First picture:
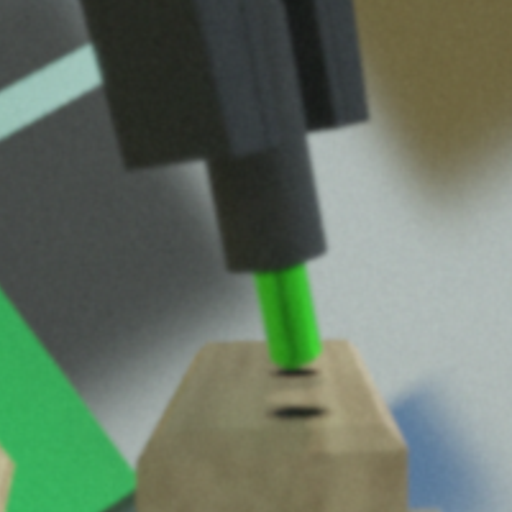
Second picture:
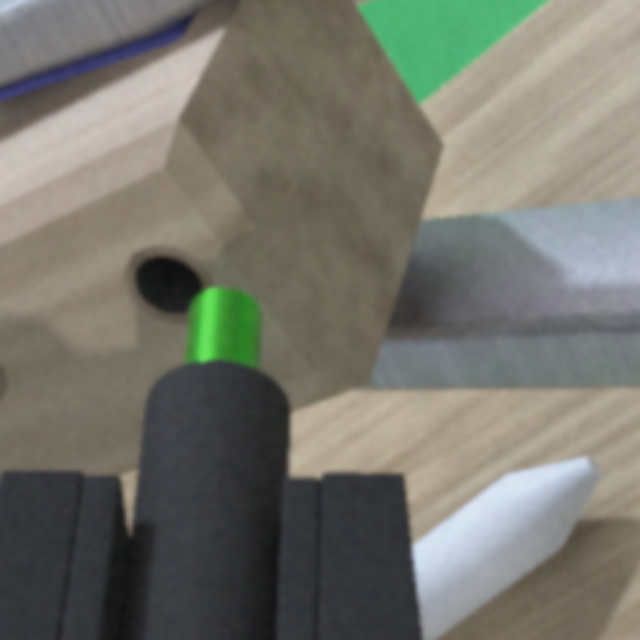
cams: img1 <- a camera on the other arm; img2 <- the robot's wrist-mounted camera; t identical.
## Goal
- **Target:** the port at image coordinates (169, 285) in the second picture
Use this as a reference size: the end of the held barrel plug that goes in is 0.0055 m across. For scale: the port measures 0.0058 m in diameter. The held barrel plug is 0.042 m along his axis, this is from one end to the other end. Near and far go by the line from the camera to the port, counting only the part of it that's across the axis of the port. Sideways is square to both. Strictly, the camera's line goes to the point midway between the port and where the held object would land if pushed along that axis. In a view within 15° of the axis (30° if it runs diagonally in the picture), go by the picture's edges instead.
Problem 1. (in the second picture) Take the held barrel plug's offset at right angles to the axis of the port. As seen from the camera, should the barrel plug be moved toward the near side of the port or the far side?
far
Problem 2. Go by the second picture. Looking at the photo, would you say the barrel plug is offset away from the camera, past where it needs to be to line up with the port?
No
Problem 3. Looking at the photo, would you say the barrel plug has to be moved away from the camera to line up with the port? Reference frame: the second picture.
Yes
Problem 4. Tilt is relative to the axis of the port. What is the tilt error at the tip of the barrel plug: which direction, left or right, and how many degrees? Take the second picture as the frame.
Left, 12°
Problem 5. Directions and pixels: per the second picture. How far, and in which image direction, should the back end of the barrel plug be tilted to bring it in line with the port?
12° to the left
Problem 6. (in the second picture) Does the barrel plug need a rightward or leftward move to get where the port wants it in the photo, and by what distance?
Leftward, 5 mm
